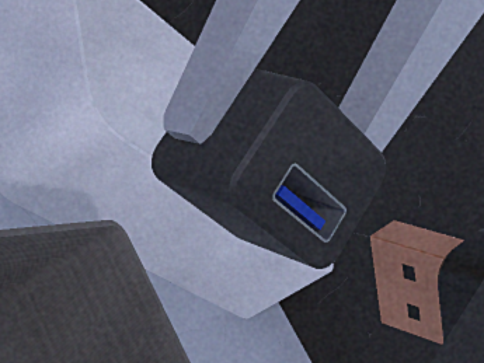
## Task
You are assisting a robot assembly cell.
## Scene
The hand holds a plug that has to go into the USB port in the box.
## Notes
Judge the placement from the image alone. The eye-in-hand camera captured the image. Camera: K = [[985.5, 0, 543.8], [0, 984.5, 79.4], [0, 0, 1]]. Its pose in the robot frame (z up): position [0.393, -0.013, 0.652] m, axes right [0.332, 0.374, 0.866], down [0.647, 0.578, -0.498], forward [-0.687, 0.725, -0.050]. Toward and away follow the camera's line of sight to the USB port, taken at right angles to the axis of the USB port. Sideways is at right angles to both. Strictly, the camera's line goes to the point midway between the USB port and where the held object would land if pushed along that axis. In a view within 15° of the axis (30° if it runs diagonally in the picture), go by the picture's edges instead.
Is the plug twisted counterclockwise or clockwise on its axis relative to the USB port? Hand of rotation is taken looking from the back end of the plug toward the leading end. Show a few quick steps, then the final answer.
Across its leading end, its midline runs from (381, 227) to (392, 314)
Matched to the USB port, that would run from (361, 249) to (410, 291)
So it's rolled about 37° clockwise
=> clockwise

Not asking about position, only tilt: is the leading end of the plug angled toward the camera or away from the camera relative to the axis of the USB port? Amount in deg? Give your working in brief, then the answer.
Leading end at (386, 271)
10 mm back along its center line: (452, 292)
If it were straight, that would be at (450, 295)
The difference has a component of 1.3 px away from the camera
At about 5.04 px/mm, that's 1.3 / 5.04 = 0.3 mm
Its back end leans asin(0.3 / 10) = 2° that way, so its leading end points toward the camera
=> toward, 2°

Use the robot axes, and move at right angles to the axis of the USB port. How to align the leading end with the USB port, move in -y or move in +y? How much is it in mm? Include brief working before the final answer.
Move down in the image ≈ -4.6 mm, along [0.63, 0.26, -0.73]
Move away from the camera ≈ -0.5 mm, along [-0.17, 0.97, 0.19]
y: -4.6 × 0.26 + -0.5 × 0.97 = -1.7 mm
=> -y, 1.7 mm

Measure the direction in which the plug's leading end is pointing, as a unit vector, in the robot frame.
[-0.73, -0.02, -0.68]

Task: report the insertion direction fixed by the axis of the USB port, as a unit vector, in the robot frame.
[-0.76, 0.00, -0.65]

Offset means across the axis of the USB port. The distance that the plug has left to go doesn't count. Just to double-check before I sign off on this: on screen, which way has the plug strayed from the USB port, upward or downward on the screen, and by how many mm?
Downward, 4.6 mm

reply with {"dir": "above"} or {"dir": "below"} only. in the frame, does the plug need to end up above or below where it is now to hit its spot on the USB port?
{"dir": "above"}

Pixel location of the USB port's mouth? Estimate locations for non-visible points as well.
(310, 204)

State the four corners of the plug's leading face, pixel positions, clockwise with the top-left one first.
(368, 235), (393, 219), (404, 305), (380, 323)

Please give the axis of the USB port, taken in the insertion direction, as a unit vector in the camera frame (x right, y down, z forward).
[-0.82, -0.16, 0.55]

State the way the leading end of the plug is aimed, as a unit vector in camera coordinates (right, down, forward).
[-0.84, -0.14, 0.52]

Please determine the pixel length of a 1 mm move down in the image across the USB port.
7.9

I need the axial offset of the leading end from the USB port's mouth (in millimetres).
15.3 mm

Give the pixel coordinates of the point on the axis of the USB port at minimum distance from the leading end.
(398, 233)

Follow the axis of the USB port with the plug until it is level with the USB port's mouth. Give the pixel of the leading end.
(300, 239)
